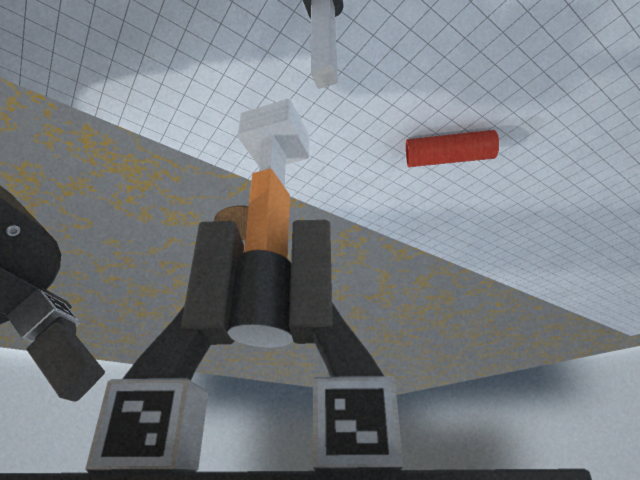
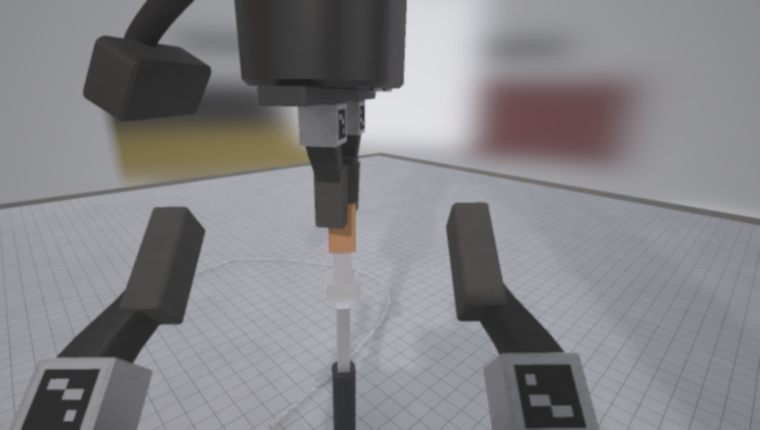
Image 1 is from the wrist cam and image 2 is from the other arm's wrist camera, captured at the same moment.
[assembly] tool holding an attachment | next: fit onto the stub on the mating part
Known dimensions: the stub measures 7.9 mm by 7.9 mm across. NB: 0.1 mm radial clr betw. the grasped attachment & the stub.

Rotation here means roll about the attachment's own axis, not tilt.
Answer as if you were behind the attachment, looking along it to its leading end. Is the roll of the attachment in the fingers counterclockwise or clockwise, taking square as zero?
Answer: counterclockwise
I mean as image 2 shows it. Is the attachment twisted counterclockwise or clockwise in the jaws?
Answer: counterclockwise
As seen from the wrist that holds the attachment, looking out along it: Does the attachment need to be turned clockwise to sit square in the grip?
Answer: yes
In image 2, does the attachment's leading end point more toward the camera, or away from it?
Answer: away
